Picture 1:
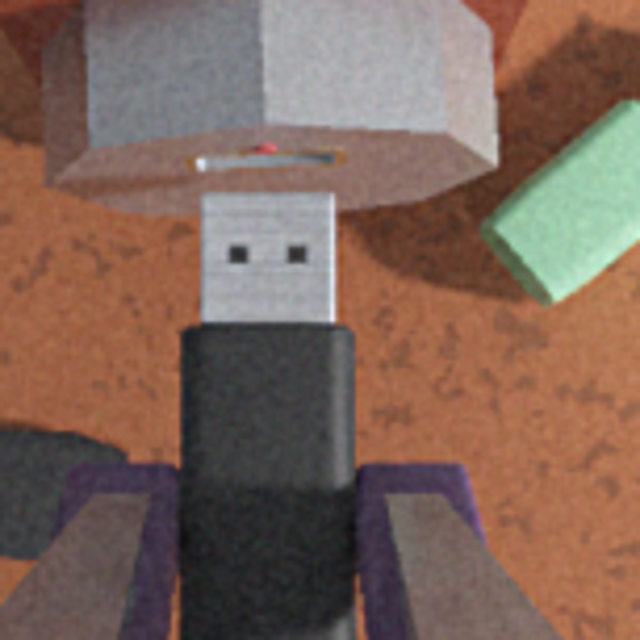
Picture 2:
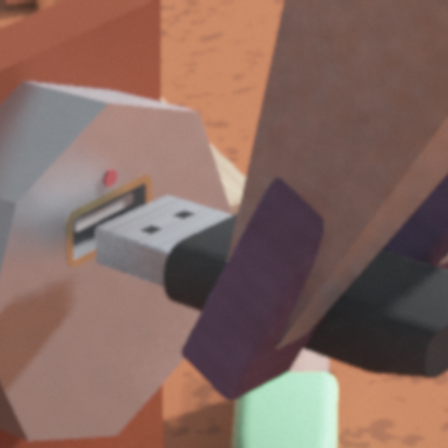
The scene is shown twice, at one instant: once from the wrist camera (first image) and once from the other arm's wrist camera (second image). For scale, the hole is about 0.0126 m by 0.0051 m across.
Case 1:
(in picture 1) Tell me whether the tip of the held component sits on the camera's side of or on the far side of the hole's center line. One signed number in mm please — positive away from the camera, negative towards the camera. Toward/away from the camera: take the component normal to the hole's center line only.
0.2

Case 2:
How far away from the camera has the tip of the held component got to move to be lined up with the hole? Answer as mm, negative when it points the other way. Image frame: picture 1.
-0.2

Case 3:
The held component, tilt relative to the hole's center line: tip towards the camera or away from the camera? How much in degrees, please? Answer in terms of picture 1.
0.0°

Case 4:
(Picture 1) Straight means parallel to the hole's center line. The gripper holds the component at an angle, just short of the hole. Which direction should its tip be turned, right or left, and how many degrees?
Left, 2.4 degrees

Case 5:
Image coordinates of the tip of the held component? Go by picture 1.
(267, 196)

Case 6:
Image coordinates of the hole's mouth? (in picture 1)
(266, 160)

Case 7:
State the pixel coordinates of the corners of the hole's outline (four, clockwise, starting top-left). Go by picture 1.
(195, 157), (336, 151), (334, 163), (198, 169)

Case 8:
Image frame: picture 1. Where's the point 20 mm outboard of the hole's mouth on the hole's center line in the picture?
(275, 379)

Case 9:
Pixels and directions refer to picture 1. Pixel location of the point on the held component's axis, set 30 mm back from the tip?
(267, 529)

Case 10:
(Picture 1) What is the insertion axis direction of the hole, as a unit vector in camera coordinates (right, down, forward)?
[-0.04, -0.99, 0.13]

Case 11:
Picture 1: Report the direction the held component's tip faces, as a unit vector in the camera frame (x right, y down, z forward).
[0.00, -0.99, 0.13]

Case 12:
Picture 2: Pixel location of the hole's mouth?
(109, 220)

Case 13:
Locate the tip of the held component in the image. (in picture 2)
(131, 228)

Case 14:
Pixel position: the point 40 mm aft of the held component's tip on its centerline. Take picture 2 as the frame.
(416, 324)

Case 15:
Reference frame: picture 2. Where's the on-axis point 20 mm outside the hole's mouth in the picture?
(245, 261)

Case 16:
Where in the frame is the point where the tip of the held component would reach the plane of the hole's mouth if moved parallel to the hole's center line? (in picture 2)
(109, 222)

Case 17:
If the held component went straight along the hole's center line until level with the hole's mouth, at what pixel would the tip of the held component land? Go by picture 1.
(266, 161)

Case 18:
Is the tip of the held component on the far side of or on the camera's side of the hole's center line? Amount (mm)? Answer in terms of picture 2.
far side, 0.1 mm

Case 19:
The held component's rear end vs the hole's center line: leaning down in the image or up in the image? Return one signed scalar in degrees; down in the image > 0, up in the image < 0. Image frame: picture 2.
1.2
